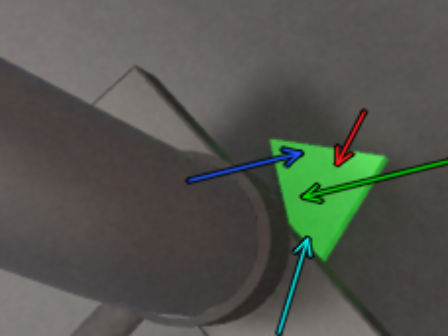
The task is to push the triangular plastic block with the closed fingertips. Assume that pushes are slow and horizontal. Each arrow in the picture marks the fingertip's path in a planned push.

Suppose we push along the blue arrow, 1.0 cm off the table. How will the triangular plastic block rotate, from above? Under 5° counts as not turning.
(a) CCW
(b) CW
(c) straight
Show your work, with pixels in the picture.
The push goes from [188, 180] to [300, 153].
In the picture, it goes mostly right.
The center of mass is at [321, 194].
The push's line passes above the center of mass.
Pushing right, above the center of mass, turns it clockwise.
Answer: b
